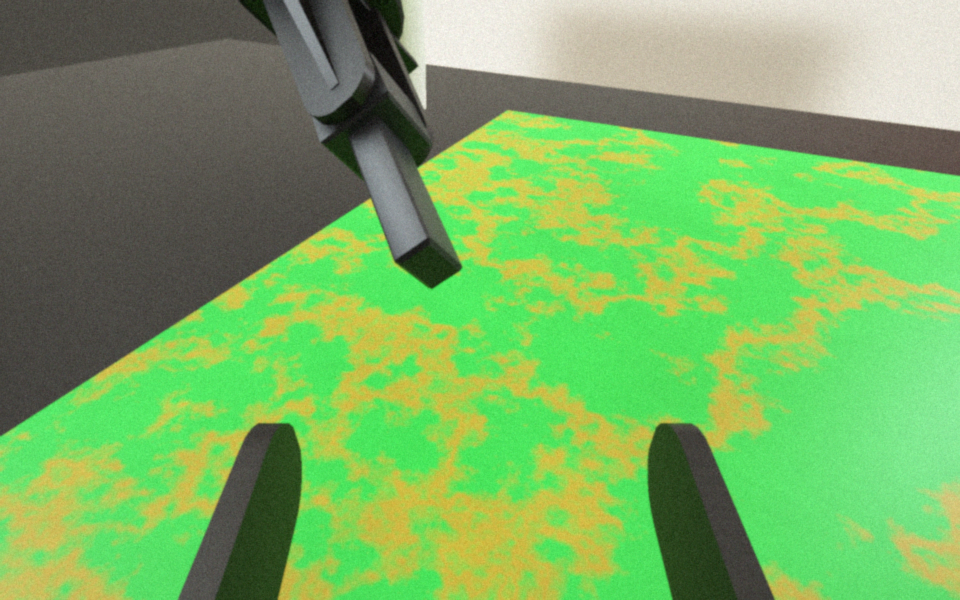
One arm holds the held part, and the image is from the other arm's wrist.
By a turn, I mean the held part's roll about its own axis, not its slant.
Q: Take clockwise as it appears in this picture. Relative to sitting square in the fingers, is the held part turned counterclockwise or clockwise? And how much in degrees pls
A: 4 degrees clockwise
